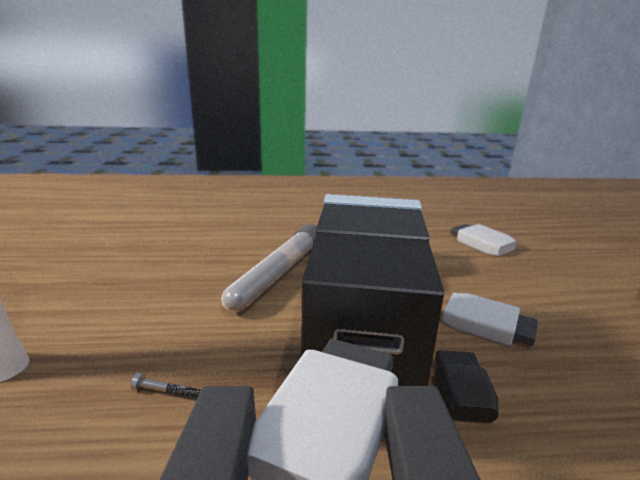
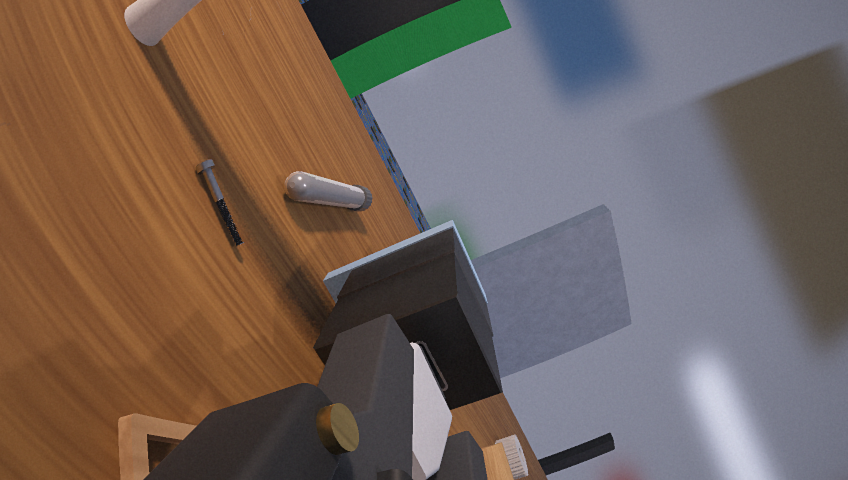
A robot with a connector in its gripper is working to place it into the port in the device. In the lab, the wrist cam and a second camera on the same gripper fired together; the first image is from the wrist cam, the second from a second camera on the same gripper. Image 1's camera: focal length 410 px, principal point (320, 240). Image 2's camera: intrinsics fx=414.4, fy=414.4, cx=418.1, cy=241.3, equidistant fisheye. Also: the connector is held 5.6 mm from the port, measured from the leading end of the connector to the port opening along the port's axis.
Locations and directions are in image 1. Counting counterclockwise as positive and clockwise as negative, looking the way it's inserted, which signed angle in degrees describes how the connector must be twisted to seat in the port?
-2°
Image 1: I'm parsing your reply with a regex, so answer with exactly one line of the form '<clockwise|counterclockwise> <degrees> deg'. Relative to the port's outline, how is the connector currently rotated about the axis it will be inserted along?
counterclockwise 2 deg
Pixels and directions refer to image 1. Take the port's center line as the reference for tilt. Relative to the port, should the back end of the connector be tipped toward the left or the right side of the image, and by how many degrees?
Toward the right side, 17 degrees
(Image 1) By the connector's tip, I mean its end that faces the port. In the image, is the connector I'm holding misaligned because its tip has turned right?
Yes
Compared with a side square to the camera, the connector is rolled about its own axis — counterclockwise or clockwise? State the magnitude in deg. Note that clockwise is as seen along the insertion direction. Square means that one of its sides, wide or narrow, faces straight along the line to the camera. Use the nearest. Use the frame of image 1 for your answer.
counterclockwise, 19 deg
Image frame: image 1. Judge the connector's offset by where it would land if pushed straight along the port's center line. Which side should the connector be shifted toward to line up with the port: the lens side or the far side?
the far side
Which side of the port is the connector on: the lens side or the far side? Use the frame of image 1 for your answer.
the lens side
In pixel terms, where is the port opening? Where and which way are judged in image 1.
(368, 341)
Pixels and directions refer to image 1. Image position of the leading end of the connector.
(360, 352)
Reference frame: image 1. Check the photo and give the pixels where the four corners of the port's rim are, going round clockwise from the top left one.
(336, 331), (401, 337), (399, 352), (335, 346)
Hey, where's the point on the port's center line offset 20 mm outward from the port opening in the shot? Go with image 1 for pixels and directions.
(367, 402)
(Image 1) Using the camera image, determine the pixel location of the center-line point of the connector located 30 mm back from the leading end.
(307, 455)
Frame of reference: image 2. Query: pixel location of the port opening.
(426, 368)
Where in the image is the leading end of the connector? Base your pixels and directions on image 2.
(426, 375)
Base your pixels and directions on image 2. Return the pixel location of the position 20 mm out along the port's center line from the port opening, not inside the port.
(423, 418)
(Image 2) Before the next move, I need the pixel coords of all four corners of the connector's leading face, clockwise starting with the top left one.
(405, 350), (421, 344), (446, 398), (431, 403)
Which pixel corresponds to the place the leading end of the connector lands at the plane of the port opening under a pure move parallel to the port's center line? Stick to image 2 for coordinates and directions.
(427, 362)
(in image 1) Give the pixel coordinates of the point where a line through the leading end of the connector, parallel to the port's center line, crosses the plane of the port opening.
(361, 338)
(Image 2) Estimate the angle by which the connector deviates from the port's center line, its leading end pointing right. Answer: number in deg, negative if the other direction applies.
+8
